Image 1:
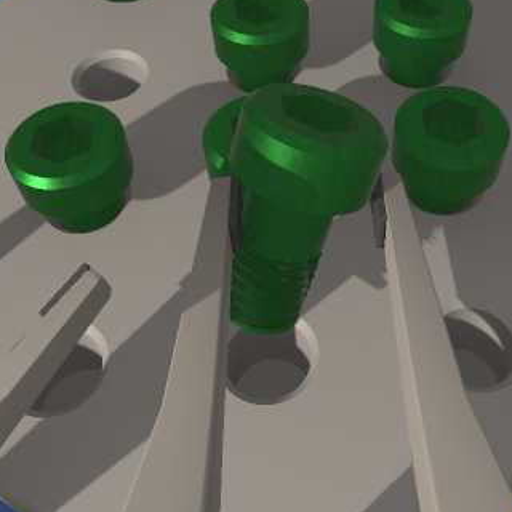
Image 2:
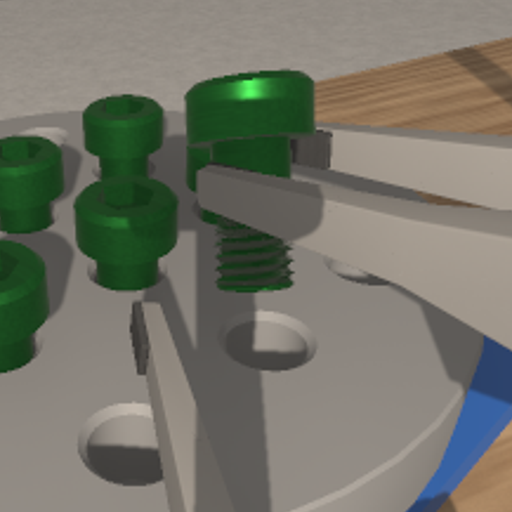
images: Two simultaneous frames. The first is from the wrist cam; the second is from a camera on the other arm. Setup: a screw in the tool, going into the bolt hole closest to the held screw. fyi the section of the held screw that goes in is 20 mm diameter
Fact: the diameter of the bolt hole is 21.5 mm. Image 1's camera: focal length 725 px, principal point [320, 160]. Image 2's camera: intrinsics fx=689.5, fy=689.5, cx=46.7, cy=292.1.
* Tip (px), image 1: [258, 307]
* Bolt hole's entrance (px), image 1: [267, 354]
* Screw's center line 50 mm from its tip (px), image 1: [317, 120]
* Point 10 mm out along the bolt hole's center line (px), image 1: [265, 335]
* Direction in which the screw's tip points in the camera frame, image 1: [-0.28, 0.85, 0.44]
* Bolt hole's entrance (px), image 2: [266, 339]
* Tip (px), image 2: [254, 287]
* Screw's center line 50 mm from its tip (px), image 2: [247, 88]
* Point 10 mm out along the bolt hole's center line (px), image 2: [270, 309]
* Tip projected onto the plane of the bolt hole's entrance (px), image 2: [249, 334]
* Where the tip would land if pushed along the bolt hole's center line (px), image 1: [262, 337]
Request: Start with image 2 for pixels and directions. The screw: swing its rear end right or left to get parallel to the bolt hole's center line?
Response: Right
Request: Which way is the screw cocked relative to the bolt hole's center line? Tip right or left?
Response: Right
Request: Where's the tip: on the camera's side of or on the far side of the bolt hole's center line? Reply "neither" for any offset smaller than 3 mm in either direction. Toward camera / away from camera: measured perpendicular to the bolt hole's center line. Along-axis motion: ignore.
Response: neither
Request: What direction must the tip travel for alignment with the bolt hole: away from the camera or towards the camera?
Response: Towards
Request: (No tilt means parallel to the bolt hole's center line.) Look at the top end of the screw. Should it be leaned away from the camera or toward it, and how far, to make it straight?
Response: Toward the camera, 26 degrees
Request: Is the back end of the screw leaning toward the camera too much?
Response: No
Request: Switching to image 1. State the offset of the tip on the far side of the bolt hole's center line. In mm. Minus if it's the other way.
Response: 5
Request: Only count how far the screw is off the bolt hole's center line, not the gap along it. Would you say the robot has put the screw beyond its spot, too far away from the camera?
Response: Yes
